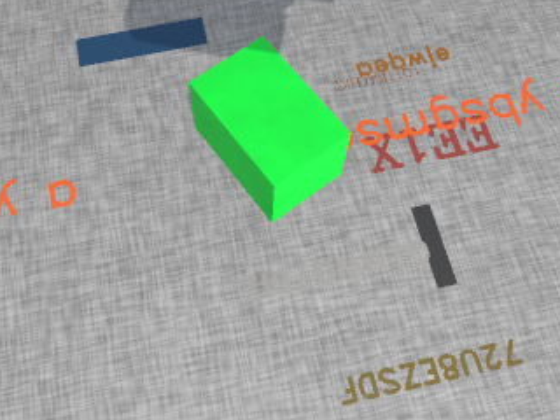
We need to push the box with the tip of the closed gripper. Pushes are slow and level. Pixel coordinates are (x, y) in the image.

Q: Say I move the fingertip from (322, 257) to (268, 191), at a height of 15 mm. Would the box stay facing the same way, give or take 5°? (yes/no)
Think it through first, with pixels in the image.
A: In the image, it goes mostly up.
The center of mass is at (267, 130). Projected to the push's height, it's at (267, 137).
The push's line passes left of the center of mass.
Pushing up, left of the center of mass, turns it clockwise.
Answer: no
